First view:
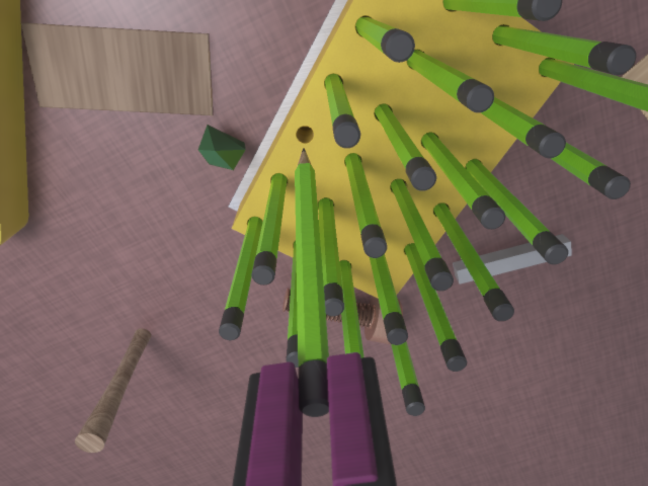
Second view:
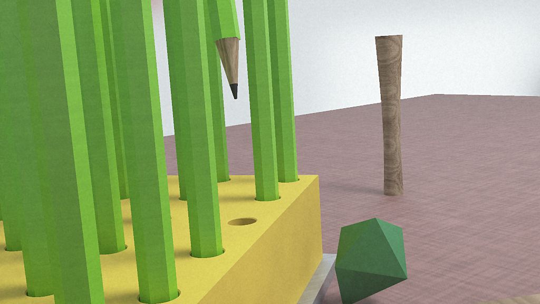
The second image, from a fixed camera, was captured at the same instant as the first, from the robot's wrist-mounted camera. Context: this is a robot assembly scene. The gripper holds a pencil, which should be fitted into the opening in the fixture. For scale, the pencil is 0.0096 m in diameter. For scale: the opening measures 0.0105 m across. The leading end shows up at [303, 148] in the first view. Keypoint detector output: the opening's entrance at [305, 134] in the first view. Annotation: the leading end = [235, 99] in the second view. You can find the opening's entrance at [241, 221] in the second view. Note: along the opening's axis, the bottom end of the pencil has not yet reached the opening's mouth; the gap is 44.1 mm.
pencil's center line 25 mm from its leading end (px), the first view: [305, 176]
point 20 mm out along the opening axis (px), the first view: [304, 144]
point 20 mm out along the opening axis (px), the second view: [237, 166]
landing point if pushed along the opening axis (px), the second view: [244, 224]
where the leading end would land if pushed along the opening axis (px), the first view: [304, 126]
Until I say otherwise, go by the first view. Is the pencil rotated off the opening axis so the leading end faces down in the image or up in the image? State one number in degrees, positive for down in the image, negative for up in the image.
-14
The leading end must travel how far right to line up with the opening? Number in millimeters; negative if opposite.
0.2
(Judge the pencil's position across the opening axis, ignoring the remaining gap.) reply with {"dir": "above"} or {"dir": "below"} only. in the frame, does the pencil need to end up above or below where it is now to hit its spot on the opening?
{"dir": "below"}
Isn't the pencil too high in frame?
Yes
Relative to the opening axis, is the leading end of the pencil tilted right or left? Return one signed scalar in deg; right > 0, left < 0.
-2
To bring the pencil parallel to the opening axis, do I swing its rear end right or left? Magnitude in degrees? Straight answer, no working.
2° left
